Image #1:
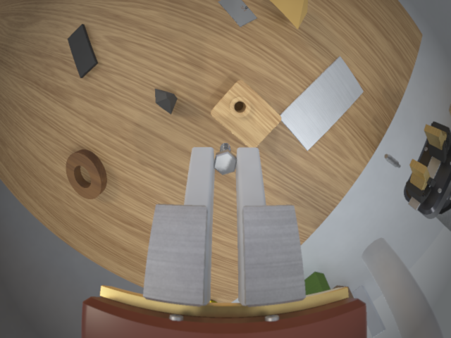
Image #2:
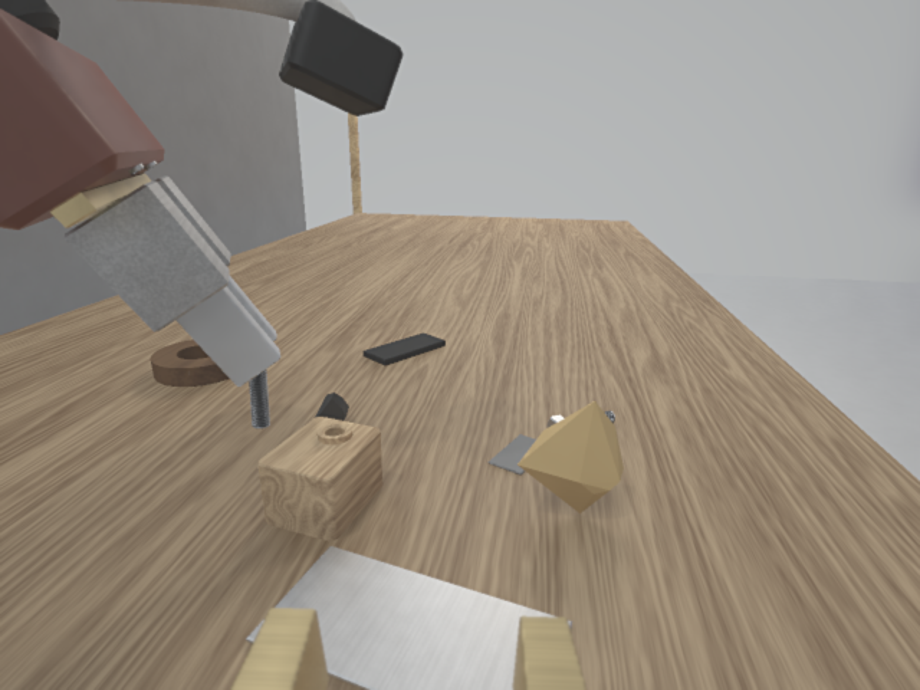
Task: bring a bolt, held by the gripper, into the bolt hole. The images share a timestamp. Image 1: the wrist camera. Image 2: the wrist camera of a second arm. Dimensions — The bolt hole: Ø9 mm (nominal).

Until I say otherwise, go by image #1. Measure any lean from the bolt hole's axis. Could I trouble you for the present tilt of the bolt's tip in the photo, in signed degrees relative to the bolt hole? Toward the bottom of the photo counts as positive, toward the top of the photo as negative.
+3°
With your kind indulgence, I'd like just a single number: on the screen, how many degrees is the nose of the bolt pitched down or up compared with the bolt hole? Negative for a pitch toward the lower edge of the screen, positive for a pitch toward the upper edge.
-3°
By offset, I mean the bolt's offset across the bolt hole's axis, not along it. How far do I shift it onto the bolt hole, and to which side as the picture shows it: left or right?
11 mm to the right
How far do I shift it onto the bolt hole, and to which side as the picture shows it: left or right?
11 mm to the right
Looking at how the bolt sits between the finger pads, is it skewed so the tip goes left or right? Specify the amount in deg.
0°
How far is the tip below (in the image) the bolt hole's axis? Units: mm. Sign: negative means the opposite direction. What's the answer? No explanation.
31
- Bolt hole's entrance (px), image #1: (240, 107)
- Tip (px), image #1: (225, 147)
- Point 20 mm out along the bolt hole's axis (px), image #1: (242, 108)
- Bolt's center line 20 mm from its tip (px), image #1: (225, 154)
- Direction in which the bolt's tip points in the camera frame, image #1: [0.00, -0.34, 0.94]
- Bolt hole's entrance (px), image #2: (334, 430)
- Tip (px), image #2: (261, 425)
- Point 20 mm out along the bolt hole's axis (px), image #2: (331, 390)
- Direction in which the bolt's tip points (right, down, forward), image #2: [-0.06, 0.94, 0.32]
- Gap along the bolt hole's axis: 3 mm
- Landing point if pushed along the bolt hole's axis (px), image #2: (261, 430)
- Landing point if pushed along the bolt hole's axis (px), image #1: (225, 146)
